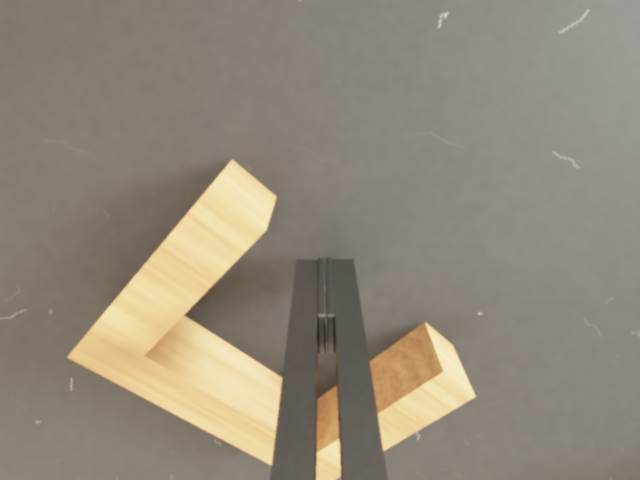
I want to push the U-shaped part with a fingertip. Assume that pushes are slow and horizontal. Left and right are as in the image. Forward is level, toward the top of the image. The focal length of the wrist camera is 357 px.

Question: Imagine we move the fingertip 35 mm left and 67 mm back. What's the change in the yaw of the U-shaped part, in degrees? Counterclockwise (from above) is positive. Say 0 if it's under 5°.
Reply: 0

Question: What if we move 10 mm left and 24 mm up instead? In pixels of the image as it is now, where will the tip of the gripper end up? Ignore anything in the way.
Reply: (290, 322)

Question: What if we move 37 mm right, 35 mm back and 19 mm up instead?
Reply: (438, 395)
